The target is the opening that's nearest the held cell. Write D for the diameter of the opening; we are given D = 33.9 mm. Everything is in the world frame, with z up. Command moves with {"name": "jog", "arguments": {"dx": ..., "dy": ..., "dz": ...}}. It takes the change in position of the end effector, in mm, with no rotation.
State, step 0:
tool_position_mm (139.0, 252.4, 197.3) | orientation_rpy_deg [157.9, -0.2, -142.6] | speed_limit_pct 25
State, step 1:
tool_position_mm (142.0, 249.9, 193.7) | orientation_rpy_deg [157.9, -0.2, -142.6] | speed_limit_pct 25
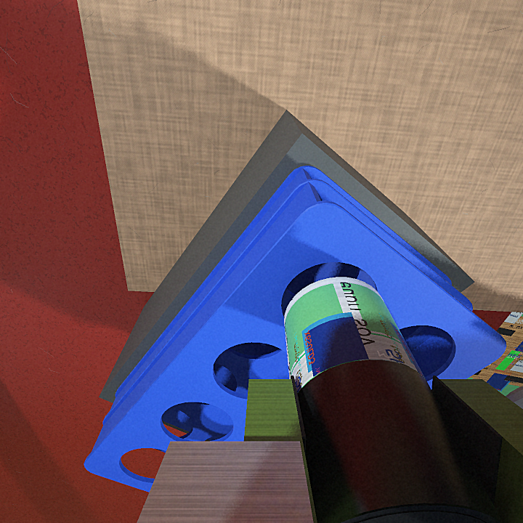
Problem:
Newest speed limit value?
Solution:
25%

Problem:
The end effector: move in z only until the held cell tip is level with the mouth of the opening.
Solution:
{"name": "jog", "arguments": {"dx": 0.0, "dy": 0.0, "dz": -8.3}}

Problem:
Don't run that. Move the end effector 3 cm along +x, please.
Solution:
{"name": "jog", "arguments": {"dx": 30.0, "dy": 0.0, "dz": 0.0}}
